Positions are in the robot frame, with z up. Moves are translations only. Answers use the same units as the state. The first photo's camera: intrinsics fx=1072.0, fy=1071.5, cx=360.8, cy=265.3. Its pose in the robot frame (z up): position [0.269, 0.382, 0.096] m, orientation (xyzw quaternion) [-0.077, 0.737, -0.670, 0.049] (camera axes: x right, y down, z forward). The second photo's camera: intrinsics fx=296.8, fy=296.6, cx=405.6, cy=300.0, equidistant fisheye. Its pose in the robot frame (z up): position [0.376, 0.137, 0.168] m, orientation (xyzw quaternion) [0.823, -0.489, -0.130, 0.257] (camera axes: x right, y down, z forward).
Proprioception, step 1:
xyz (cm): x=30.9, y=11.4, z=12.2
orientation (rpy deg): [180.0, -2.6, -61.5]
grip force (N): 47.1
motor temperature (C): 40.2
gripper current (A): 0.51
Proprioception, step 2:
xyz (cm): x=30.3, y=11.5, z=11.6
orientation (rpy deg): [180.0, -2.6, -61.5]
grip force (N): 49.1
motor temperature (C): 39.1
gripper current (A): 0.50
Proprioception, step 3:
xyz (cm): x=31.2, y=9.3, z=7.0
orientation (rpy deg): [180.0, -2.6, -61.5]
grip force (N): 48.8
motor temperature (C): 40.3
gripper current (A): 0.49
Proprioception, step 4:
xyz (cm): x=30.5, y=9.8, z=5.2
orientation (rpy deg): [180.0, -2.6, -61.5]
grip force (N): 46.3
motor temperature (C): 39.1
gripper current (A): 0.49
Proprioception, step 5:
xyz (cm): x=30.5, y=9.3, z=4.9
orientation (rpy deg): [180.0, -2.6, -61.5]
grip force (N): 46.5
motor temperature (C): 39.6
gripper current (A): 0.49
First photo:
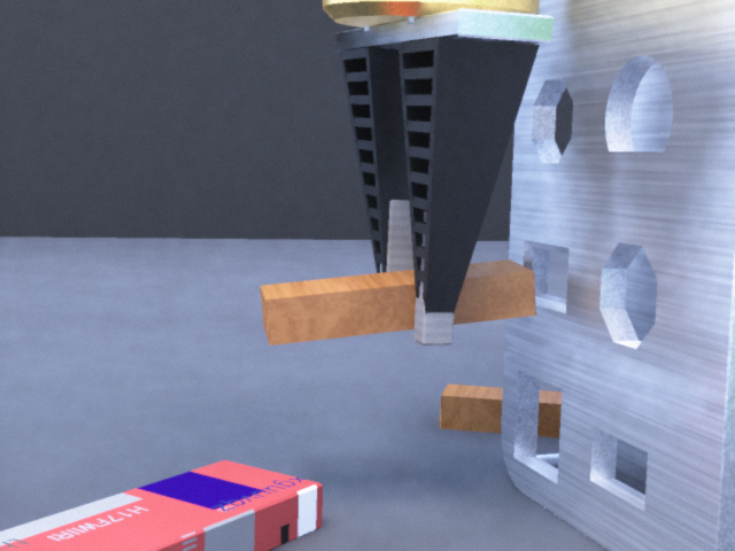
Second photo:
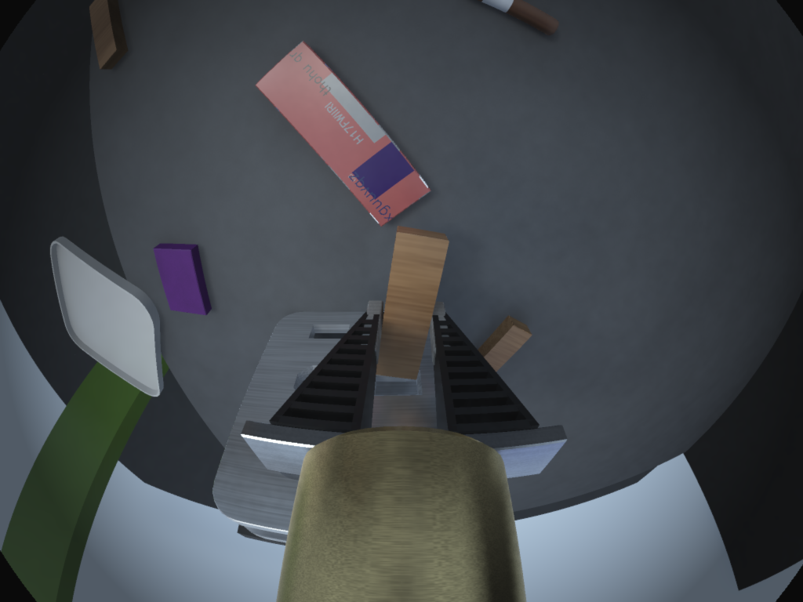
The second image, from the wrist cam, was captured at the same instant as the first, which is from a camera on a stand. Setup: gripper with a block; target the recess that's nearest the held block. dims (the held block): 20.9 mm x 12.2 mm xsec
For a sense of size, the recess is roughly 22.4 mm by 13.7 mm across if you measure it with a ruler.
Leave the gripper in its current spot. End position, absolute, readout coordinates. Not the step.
x=30.5, y=9.3, z=4.9
